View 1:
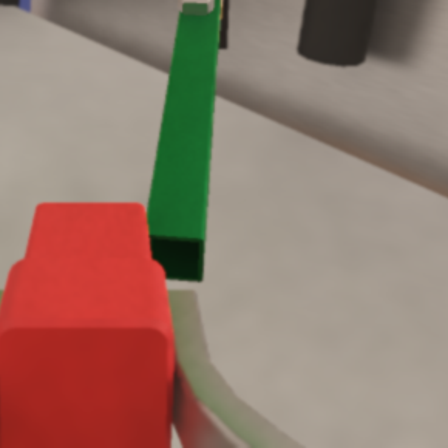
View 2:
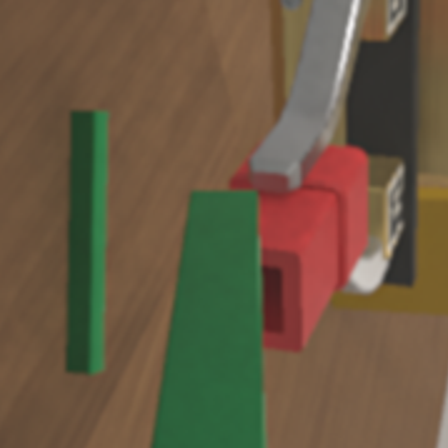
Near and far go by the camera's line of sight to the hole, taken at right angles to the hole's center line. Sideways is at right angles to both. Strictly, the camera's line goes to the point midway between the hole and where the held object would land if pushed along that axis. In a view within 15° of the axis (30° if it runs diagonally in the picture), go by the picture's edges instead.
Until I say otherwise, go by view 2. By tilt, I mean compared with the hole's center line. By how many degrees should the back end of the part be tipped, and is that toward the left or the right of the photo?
11°, toward the left.
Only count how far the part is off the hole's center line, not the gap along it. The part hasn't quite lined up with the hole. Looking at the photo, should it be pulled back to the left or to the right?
It should be pulled back to the right.
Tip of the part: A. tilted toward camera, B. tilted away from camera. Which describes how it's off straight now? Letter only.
B
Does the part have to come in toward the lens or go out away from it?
out
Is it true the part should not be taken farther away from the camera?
No
